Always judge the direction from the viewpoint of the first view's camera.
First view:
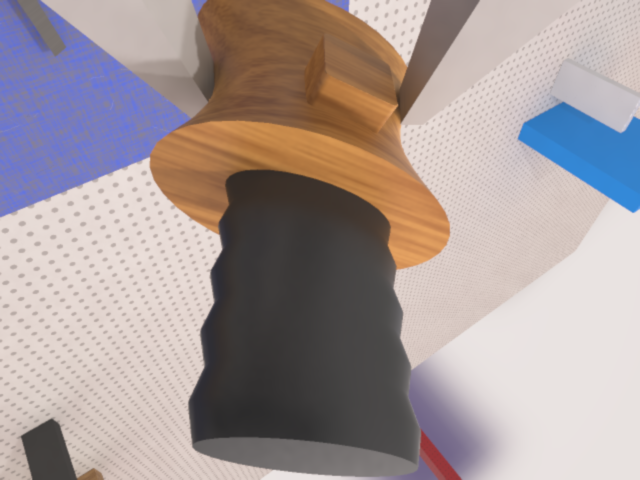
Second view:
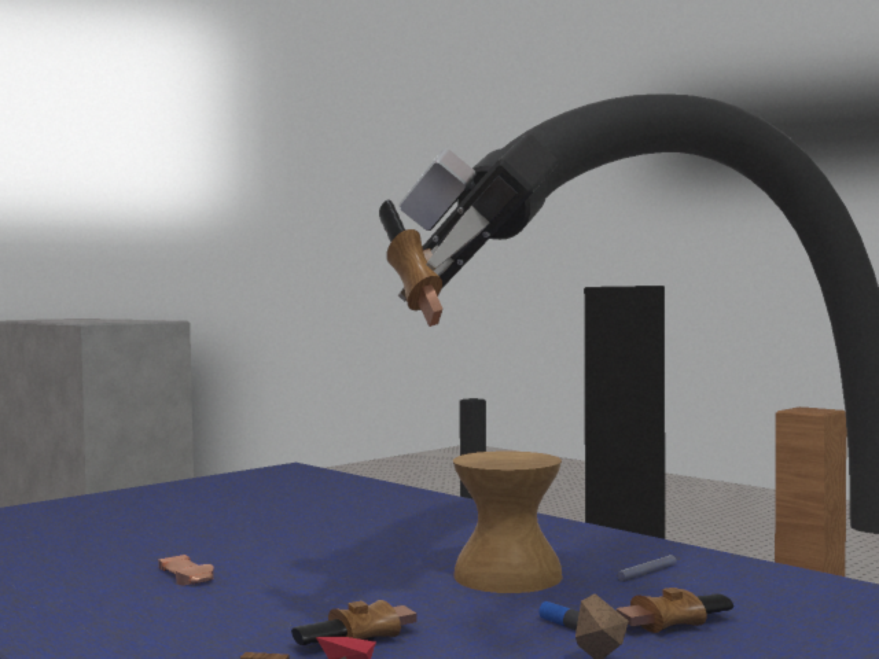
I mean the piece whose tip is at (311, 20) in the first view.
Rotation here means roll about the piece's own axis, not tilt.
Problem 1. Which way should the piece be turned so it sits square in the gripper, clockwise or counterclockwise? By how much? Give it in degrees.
Counterclockwise, 26.6°
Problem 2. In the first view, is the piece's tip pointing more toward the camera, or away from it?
Away
